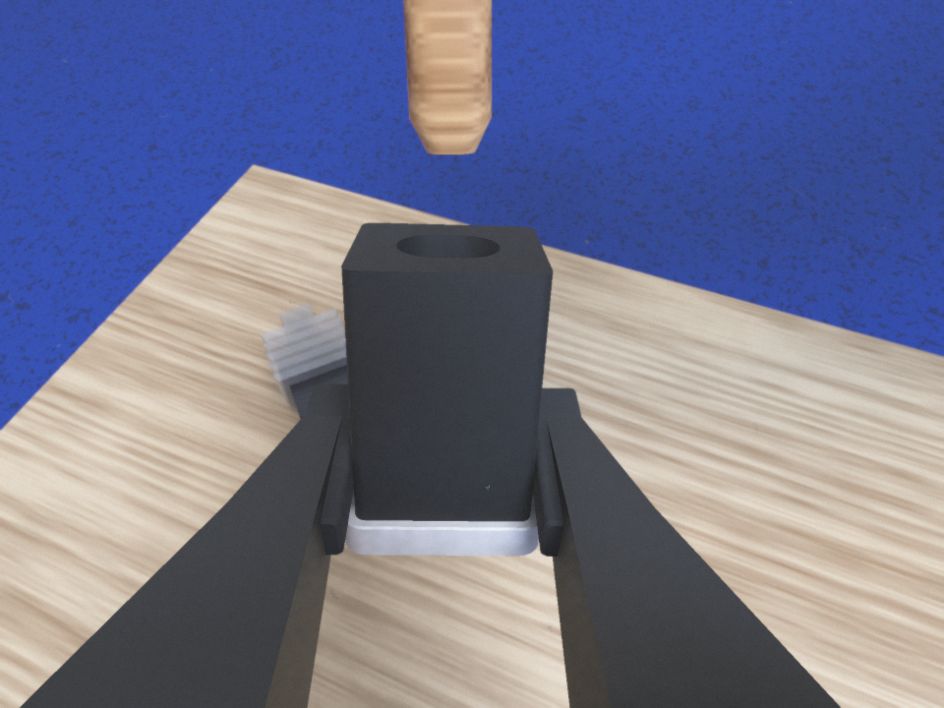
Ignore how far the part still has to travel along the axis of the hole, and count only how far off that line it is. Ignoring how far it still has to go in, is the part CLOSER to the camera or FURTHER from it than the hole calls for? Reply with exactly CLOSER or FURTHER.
FURTHER
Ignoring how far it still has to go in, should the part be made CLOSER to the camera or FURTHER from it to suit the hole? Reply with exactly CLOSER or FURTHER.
CLOSER
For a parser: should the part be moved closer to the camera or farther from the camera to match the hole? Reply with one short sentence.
It should be moved closer to the camera.
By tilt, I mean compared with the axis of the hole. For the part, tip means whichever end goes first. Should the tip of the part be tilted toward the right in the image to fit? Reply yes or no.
no
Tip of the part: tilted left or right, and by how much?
Right by 3°
